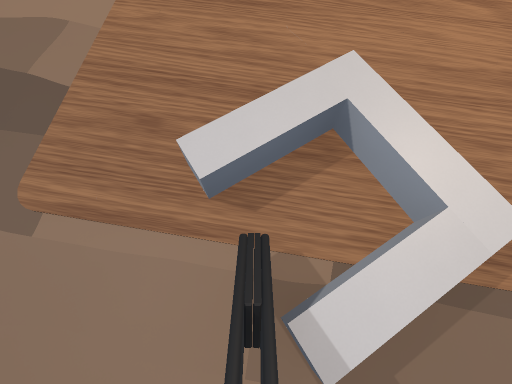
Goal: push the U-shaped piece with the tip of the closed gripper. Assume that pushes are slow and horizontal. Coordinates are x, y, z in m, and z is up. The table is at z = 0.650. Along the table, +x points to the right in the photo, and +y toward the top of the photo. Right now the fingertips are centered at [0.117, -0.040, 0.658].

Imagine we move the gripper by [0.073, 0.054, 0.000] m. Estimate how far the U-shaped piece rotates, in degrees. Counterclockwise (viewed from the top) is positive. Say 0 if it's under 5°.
0

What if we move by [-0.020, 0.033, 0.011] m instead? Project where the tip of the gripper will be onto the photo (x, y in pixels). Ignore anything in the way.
[202, 161]

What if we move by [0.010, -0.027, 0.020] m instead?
[288, 339]

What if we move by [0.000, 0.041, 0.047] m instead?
[254, 79]
